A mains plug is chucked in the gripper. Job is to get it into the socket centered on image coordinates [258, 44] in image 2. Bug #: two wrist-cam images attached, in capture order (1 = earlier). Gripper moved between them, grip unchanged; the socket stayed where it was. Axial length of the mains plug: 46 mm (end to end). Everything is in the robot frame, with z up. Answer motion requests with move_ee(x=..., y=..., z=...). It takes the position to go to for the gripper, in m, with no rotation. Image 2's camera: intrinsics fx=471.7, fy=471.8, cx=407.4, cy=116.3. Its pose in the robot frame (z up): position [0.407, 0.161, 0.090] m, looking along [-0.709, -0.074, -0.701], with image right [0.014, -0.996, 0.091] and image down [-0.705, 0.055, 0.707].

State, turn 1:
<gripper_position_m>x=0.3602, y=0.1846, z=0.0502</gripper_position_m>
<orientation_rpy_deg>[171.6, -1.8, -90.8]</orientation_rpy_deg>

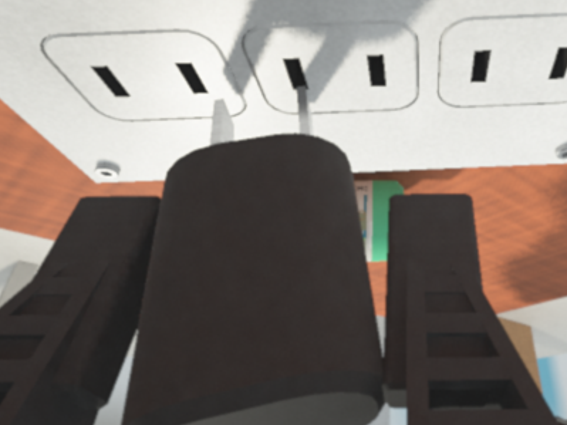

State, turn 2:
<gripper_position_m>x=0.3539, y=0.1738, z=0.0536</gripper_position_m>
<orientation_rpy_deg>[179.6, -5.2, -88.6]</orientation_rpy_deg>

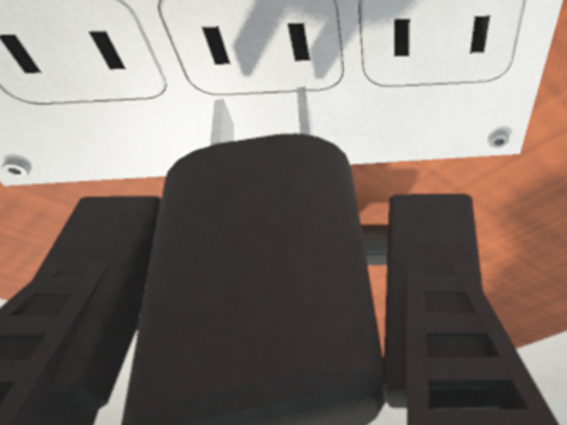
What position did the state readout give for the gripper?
x=0.3539, y=0.1738, z=0.0536
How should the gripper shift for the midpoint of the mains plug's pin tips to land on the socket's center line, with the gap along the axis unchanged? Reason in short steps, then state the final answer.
Now at x=0.3539, y=0.1738, z=0.0536
Move by x=0.0089, y=-0.0002, z=0.0000
x: 0.3539 + 0.0089 = 0.3628
y: 0.1738 - 0.0002 = 0.1736
z: 0.0536 + 0.0000 = 0.0536
Answer: move_ee(x=0.3628, y=0.1736, z=0.0536)
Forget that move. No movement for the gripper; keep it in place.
move_ee(x=0.3539, y=0.1738, z=0.0536)
